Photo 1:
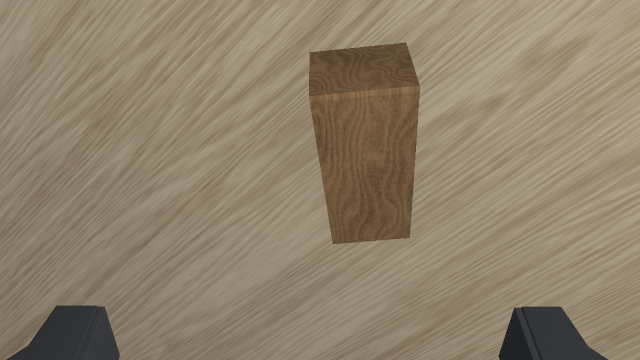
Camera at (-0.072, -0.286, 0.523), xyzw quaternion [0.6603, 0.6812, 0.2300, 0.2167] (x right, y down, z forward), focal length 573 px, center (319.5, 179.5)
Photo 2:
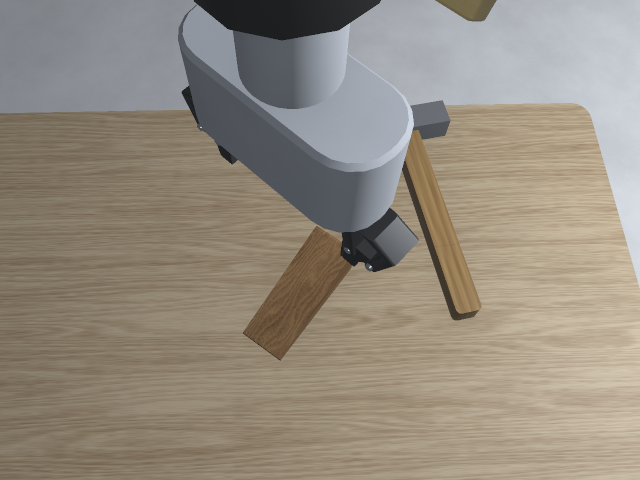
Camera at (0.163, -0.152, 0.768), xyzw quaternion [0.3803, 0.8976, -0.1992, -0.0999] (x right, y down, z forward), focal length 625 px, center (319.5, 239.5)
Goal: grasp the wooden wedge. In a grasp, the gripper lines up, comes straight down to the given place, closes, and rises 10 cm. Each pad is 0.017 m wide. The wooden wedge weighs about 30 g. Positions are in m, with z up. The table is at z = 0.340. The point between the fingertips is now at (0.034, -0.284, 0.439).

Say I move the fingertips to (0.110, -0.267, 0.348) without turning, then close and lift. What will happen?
The fingers miss it, and close on air.
